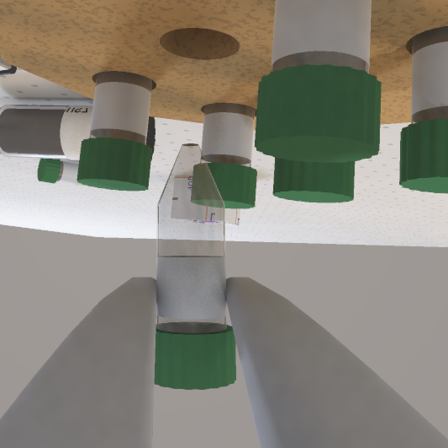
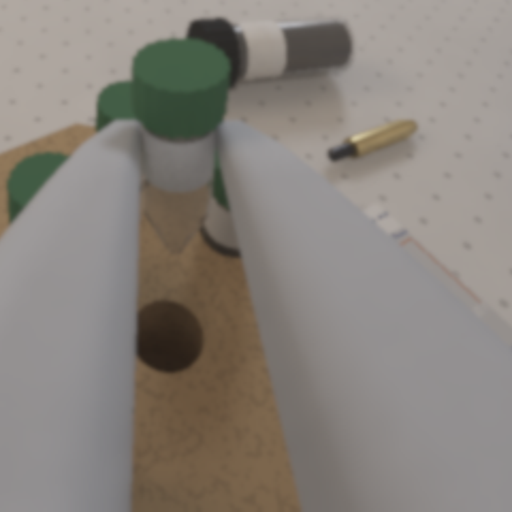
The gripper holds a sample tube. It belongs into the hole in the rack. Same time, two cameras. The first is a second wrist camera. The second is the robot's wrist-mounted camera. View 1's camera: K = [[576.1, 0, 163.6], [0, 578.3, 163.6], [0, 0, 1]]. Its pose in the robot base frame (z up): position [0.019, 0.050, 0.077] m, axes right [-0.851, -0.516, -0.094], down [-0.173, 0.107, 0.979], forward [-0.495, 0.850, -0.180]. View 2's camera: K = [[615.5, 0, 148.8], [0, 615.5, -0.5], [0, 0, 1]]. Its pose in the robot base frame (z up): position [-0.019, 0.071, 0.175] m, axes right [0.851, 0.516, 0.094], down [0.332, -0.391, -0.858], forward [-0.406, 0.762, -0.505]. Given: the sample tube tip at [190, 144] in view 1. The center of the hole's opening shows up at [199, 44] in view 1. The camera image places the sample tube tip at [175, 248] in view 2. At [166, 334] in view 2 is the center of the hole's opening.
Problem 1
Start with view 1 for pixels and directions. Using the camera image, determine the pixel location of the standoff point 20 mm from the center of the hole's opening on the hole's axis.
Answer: [192, 127]
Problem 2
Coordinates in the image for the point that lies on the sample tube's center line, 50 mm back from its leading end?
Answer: [191, 359]
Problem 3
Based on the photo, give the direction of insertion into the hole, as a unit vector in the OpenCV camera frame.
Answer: [0.09, -0.98, 0.18]
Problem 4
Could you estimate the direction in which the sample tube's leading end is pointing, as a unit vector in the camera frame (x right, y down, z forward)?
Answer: [0.00, -0.99, 0.13]
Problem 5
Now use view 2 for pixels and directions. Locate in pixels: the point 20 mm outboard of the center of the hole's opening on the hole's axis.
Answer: [176, 285]
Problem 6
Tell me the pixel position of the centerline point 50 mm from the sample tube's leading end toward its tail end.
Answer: [180, 79]
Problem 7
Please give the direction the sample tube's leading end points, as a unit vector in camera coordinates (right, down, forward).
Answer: [0.00, 0.89, 0.46]
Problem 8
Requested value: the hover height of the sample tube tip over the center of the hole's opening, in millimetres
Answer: 22.1 mm
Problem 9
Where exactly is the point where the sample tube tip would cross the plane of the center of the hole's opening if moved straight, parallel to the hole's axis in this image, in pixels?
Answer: [165, 303]
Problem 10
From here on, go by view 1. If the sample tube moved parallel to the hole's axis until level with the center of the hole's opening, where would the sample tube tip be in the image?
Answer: [198, 58]
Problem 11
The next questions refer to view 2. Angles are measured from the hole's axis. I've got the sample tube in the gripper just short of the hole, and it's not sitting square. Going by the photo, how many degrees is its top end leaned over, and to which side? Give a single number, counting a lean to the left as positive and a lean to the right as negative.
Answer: 6°
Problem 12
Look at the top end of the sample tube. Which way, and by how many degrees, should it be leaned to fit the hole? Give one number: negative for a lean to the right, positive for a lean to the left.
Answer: -6°
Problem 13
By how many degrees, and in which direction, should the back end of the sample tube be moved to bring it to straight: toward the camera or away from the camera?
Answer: 2°, toward the camera
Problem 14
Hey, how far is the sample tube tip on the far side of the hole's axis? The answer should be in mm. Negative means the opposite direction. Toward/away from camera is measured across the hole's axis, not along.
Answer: 8.4
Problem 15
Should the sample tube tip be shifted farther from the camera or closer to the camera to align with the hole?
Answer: closer
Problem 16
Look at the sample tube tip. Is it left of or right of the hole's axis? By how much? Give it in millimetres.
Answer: left, 1.8 mm
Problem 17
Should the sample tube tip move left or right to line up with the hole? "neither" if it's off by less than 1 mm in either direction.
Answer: right
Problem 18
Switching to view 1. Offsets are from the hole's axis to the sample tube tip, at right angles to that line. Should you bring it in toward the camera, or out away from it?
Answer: In toward the camera
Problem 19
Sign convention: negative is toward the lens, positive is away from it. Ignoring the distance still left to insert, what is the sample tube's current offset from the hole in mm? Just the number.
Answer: 8.6
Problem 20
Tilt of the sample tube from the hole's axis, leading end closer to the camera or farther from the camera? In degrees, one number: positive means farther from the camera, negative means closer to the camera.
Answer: -3
